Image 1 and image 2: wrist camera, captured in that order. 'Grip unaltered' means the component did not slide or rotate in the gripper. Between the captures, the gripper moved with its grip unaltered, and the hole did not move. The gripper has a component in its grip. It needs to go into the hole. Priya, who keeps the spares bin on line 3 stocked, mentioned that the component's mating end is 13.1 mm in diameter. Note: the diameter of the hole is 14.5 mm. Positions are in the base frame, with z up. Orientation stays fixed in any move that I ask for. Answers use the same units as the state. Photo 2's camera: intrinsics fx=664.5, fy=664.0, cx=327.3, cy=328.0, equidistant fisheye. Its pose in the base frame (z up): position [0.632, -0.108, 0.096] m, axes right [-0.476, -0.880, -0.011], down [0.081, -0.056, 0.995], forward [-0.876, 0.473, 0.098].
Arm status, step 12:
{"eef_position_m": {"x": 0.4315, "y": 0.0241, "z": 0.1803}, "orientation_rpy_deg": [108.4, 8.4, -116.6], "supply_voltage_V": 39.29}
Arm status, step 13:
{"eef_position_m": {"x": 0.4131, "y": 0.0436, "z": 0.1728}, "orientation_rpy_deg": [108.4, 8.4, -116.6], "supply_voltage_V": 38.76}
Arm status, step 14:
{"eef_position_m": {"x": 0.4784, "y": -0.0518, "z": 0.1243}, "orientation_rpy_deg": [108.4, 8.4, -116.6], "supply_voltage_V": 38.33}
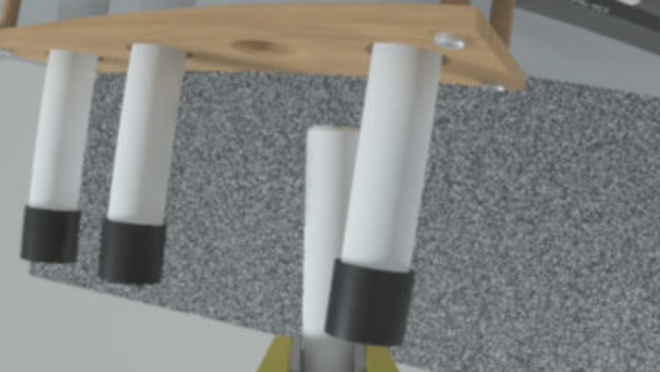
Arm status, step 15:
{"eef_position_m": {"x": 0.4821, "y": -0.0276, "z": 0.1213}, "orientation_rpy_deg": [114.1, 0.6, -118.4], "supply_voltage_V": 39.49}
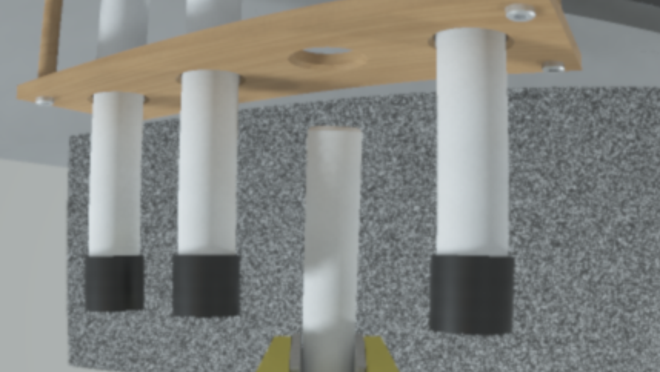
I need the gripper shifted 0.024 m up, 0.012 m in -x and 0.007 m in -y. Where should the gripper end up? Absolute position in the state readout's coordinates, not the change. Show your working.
Now at {"x": 0.4821, "y": -0.0276, "z": 0.1213}
Move by {"x": -0.0120, "y": -0.0070, "z": 0.0240}
x: 0.4821 - 0.0120 = 0.4701
y: -0.0276 - 0.0070 = -0.0346
z: 0.1213 + 0.0240 = 0.1453
So: {"x": 0.4701, "y": -0.0346, "z": 0.1453}

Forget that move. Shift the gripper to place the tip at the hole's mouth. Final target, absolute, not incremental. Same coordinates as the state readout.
{"x": 0.5038, "y": -0.0372, "z": 0.1113}

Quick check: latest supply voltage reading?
39.49 V
